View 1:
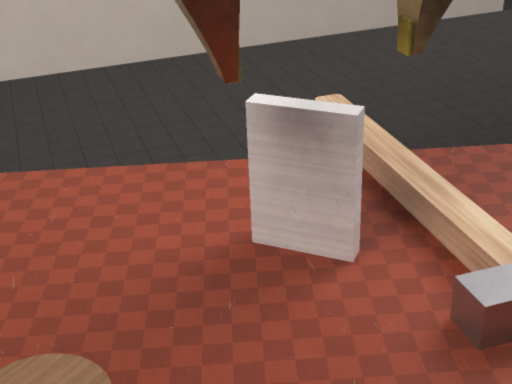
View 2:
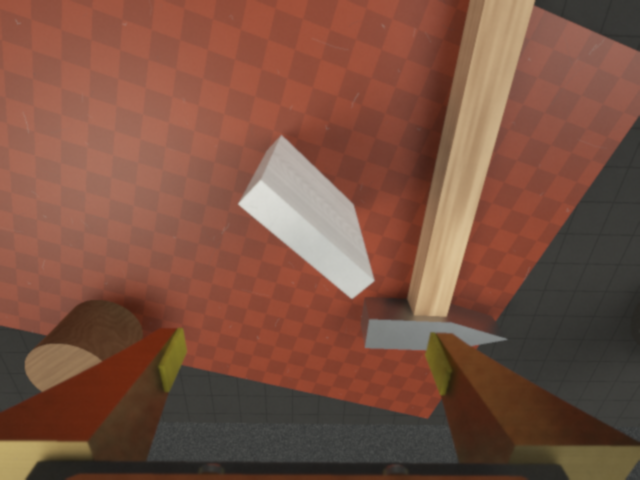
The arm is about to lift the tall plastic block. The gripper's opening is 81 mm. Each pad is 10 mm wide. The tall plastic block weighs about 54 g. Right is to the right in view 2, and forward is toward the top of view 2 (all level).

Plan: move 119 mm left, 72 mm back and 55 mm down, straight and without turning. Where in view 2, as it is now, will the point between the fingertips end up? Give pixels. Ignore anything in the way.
[98, 372]

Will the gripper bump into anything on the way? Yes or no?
No

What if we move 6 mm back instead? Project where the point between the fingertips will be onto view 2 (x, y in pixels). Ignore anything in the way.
[307, 355]
